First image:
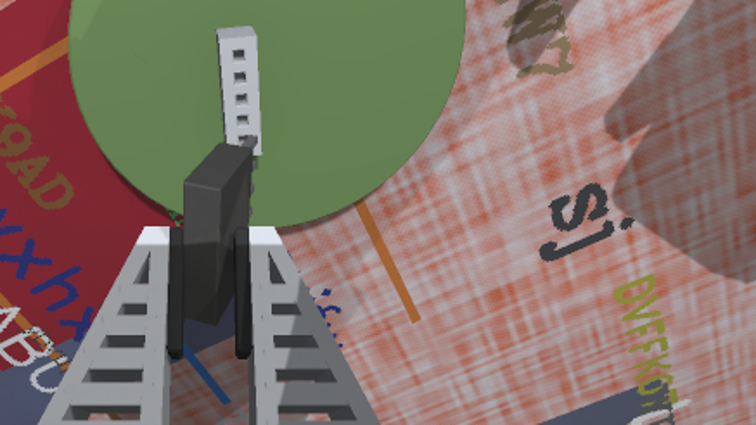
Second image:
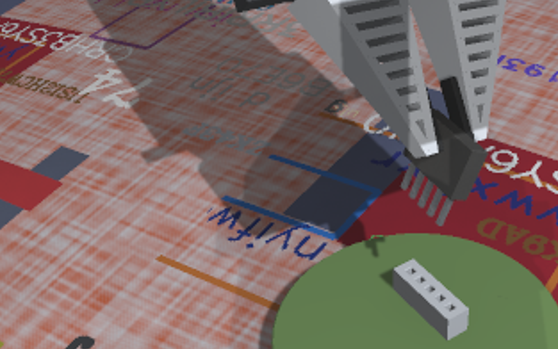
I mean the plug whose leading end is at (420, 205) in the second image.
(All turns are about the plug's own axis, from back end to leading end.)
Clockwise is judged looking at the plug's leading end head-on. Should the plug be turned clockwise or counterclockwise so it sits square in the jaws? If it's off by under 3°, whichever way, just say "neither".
neither
